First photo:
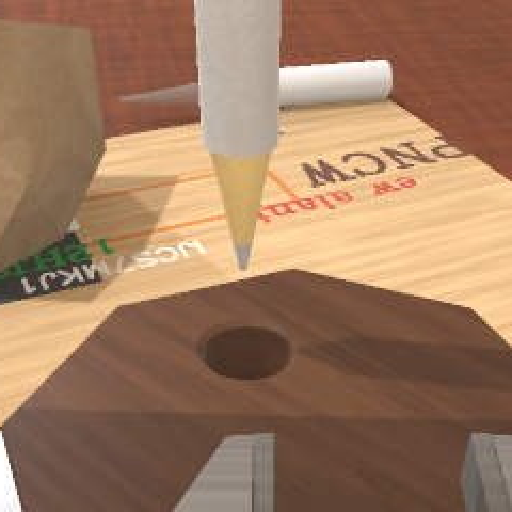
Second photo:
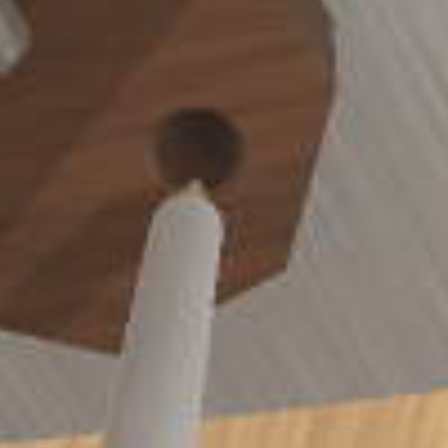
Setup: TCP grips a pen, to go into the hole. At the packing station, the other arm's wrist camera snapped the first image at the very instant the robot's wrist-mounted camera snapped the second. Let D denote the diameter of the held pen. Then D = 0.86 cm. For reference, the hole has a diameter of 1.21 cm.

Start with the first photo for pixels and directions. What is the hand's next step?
It's lined up and straight, so guide it straight in.
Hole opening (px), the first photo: (247, 347)
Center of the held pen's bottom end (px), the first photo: (243, 269)
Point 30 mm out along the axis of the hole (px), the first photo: (244, 128)
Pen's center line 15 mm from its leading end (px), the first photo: (240, 154)
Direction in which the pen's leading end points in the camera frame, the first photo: [-0.01, 0.74, 0.67]
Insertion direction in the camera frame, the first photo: [-0.01, 0.74, 0.67]
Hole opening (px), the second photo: (195, 152)
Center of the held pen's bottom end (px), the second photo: (195, 181)
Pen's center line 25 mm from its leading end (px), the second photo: (182, 254)
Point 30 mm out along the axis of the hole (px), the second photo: (179, 232)
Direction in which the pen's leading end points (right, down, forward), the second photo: [-0.03, -0.44, 0.90]
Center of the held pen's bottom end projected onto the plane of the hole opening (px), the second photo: (200, 152)
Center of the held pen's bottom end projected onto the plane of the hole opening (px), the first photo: (244, 345)
